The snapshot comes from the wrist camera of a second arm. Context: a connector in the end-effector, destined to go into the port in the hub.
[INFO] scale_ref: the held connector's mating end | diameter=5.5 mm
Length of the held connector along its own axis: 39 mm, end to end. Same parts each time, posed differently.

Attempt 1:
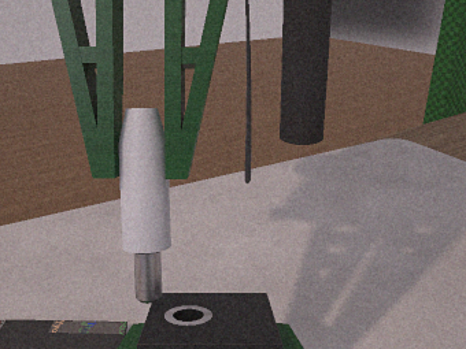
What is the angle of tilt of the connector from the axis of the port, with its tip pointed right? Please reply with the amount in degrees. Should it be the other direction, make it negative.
2
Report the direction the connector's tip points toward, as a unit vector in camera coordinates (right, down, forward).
[0.03, 1.00, 0.06]

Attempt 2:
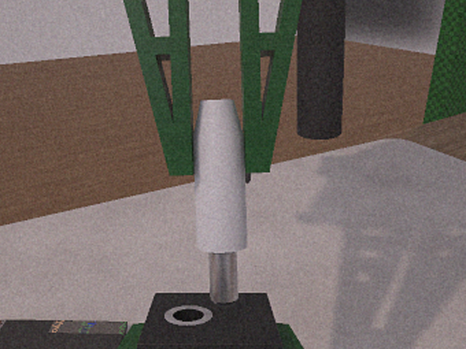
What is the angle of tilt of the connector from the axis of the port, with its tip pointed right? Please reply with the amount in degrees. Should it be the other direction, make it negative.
2
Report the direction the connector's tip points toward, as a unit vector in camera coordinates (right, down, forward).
[0.04, 1.00, 0.06]

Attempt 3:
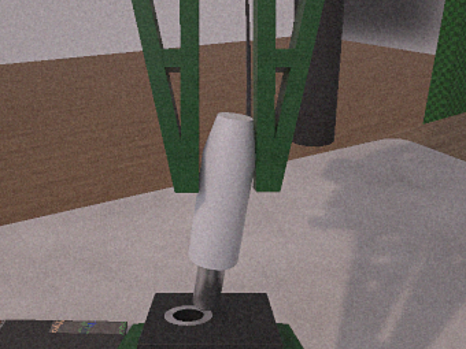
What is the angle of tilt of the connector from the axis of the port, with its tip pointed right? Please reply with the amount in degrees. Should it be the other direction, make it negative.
-8
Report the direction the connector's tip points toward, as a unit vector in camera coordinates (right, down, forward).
[-0.14, 0.95, 0.27]

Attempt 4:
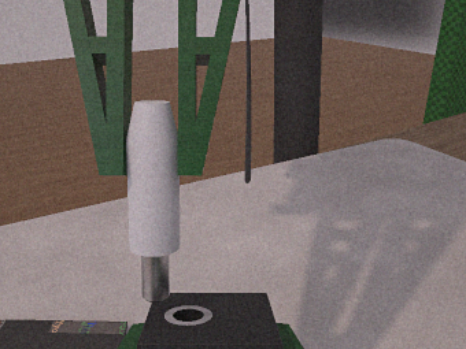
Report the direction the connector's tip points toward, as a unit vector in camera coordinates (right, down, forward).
[-0.01, 0.98, 0.20]

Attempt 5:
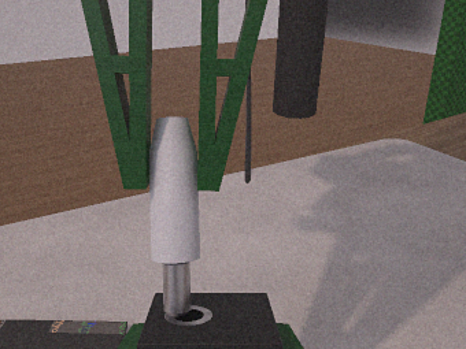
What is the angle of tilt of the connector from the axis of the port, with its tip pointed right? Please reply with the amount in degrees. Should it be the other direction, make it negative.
1
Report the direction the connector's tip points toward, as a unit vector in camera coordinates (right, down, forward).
[0.03, 1.00, -0.03]

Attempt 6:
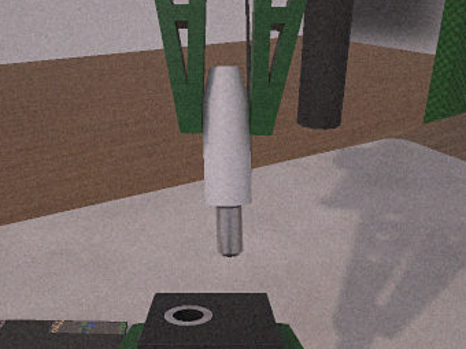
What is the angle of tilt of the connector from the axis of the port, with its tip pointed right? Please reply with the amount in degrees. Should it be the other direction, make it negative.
2
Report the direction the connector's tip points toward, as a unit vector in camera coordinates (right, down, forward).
[0.03, 1.00, 0.04]

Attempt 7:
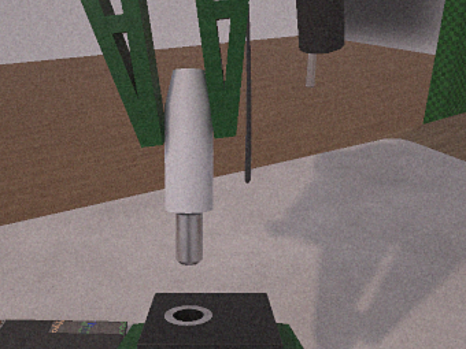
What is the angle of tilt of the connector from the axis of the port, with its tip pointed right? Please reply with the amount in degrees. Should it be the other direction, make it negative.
0
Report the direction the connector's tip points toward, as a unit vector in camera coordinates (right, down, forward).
[0.00, 1.00, 0.04]

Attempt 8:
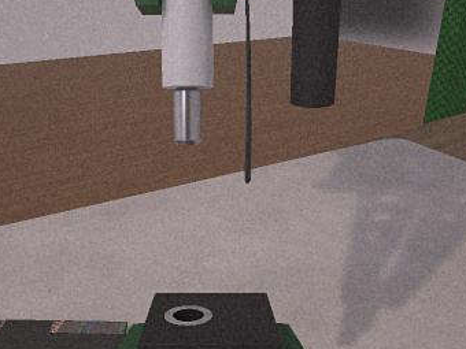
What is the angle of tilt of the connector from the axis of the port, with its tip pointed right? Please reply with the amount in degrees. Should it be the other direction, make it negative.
0
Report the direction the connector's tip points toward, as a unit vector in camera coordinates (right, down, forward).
[0.00, 1.00, 0.06]
